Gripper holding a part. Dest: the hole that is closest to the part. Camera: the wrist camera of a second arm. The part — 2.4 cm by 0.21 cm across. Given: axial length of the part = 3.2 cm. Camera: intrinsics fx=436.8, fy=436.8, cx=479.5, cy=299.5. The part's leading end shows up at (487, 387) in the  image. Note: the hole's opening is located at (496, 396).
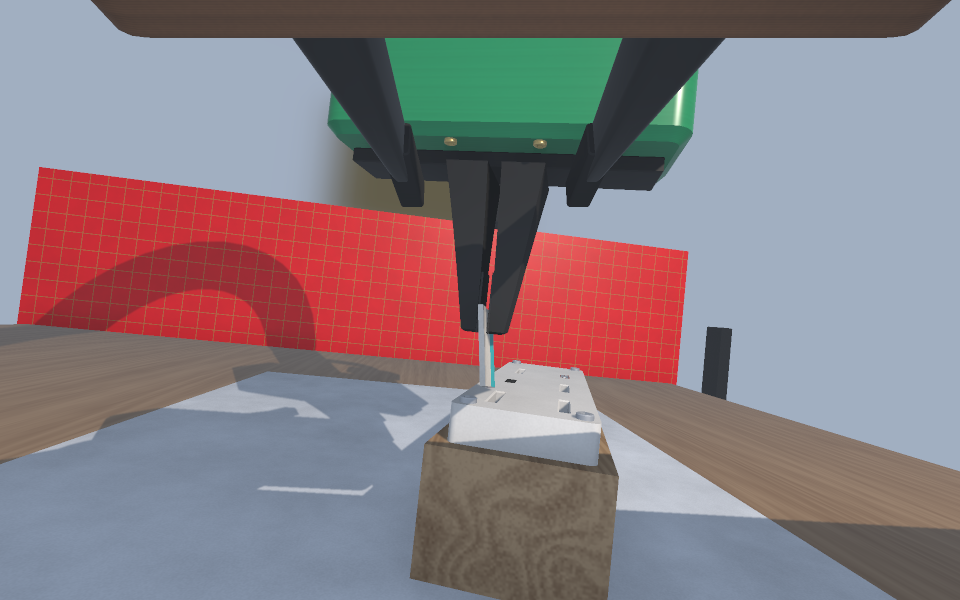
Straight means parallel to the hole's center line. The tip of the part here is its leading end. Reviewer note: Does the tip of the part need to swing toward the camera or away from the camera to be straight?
The tip needs to swing 10° away from the camera.

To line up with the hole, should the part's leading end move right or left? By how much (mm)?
4 mm right

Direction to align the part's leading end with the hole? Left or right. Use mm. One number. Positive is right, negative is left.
4

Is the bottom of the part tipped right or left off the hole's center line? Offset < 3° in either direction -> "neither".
right

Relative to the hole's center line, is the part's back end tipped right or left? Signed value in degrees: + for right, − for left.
-8

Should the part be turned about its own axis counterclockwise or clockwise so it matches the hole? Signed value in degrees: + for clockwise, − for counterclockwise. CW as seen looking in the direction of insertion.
0

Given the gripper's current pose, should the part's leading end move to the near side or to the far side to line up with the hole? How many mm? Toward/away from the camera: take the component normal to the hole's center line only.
Can't tell exactly from this view: probably between 9 mm to the near side and 1 mm to the far side. A closer look or another angle would help.
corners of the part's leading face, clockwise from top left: (479, 386), (485, 386), (494, 387), (490, 387)
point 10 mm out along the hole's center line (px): (498, 371)
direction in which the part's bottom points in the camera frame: [0.02, 0.98, -0.22]
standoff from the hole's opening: 3 mm
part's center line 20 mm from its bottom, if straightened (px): (493, 337)
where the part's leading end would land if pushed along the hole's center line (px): (487, 394)
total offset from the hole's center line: 4 mm
